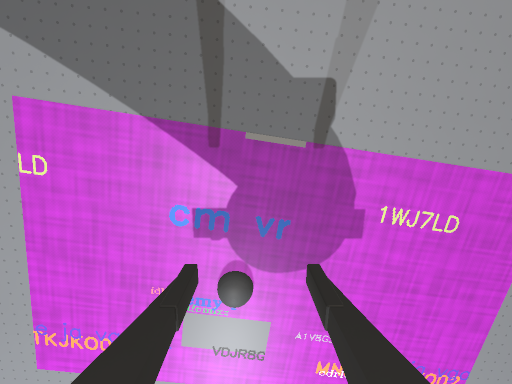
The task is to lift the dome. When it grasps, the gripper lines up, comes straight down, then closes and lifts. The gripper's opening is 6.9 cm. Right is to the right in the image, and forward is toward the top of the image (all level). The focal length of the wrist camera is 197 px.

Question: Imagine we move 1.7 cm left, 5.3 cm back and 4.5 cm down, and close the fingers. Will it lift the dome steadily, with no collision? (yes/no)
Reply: no

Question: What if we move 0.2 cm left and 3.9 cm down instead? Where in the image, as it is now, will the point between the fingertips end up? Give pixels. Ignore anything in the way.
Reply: [249, 245]

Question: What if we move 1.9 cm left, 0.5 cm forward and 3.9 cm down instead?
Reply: [228, 240]

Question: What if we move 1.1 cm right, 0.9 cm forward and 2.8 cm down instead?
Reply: [266, 241]

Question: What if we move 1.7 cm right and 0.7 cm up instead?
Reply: [279, 280]
